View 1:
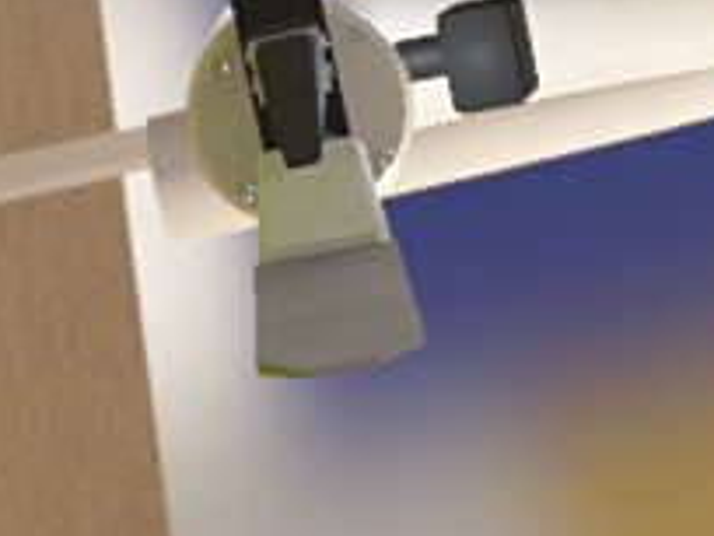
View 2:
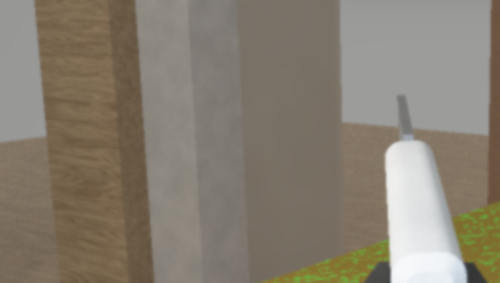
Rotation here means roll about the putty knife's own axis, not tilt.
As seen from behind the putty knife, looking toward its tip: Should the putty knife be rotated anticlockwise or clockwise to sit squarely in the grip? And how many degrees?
3° clockwise
